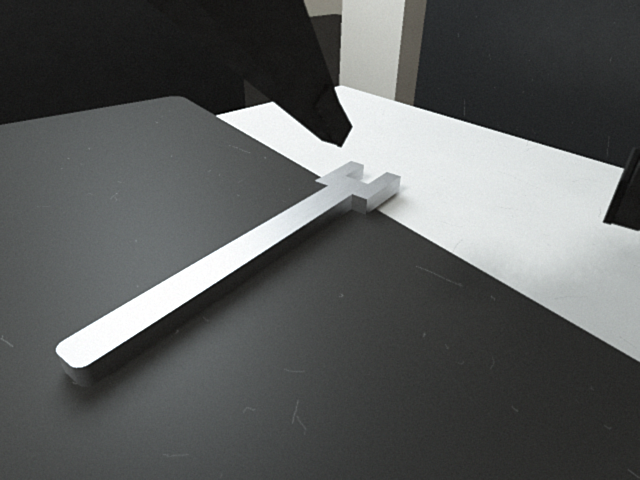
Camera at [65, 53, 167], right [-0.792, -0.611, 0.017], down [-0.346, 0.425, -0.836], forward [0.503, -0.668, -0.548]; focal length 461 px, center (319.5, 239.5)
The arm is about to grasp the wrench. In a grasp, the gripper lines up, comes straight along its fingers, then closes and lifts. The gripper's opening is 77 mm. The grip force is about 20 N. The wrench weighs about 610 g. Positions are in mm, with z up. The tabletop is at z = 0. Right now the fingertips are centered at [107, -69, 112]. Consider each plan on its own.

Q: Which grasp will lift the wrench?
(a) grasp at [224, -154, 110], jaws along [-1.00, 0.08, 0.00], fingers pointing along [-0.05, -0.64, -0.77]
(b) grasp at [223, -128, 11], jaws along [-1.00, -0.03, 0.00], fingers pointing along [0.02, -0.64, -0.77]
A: (b)

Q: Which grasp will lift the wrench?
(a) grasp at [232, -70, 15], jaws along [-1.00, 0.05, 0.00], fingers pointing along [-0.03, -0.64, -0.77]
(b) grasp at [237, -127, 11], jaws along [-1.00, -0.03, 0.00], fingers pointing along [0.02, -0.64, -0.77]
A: (b)

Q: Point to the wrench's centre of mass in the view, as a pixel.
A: [279, 235]

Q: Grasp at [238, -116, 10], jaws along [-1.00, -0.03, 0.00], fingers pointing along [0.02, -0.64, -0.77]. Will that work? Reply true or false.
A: true
